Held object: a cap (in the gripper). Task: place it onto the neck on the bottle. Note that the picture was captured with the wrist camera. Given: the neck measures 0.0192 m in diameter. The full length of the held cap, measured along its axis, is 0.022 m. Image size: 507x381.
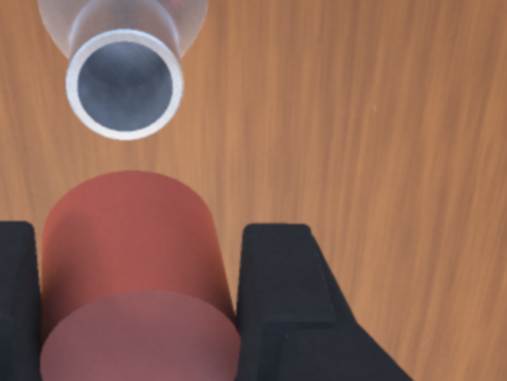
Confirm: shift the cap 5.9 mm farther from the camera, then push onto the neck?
No. That move goes the wrong way. Swing the cap's rear end 3.0° left and 4.3° closer to the camera, pivoting on its leading end. Shift the cap 5.9 mm closer to the camera. Then slide it straight on.
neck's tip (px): (125, 88)
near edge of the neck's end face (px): (123, 30)
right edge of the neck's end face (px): (183, 88)
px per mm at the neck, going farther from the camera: 5.8
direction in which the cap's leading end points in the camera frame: [-0.10, -0.71, 0.70]
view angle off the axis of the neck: 25.2°
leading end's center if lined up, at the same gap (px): (127, 205)
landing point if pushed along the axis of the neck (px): (126, 121)
